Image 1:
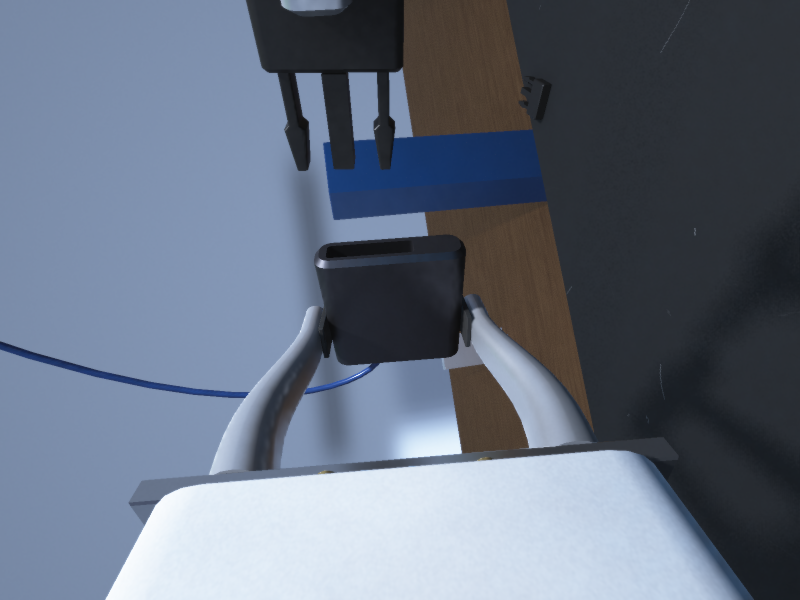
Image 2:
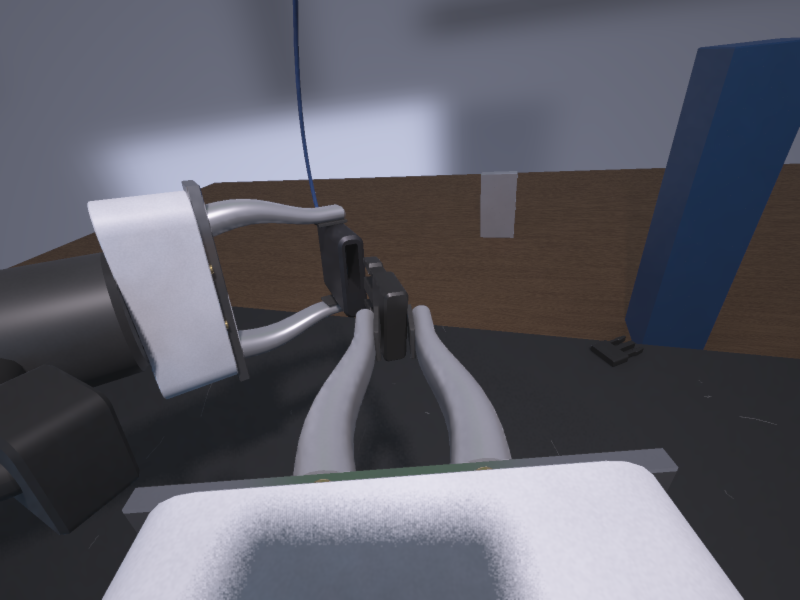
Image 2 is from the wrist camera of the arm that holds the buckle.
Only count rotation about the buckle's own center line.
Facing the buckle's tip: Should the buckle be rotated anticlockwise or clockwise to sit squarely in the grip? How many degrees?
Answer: clockwise, 4 degrees
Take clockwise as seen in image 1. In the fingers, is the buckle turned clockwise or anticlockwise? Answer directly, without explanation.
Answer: clockwise
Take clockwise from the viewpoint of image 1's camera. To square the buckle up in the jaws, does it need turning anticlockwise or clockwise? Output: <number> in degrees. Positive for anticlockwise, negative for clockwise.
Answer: 4
